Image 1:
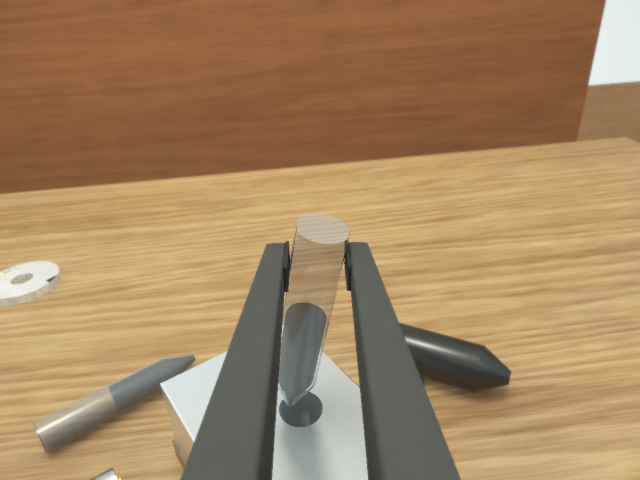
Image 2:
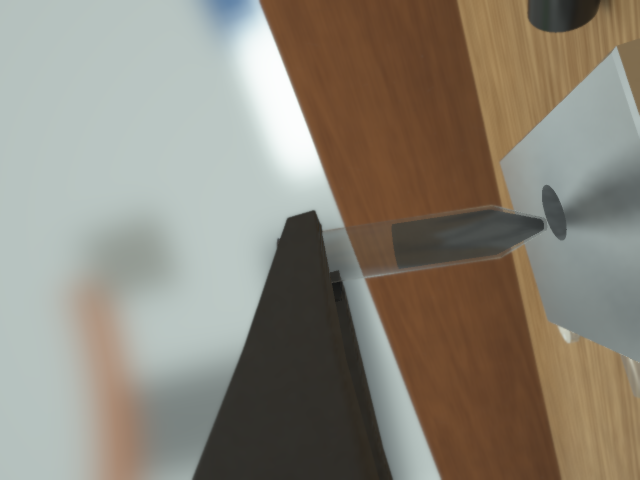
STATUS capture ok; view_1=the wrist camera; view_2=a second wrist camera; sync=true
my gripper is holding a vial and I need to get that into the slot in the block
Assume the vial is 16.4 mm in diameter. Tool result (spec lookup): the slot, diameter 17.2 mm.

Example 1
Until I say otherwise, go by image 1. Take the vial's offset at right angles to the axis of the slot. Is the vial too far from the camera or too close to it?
Too far from the camera, by 1.6 mm.
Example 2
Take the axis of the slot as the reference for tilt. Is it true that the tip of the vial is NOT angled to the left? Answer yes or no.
no
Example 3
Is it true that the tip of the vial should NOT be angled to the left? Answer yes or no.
yes
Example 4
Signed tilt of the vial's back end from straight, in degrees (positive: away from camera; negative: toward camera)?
-2.1°
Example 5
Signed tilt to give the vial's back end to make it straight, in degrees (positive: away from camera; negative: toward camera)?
+2.1°
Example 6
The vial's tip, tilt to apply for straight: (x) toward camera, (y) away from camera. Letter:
x
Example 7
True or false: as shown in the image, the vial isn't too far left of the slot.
False
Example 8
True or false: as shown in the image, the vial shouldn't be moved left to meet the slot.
True
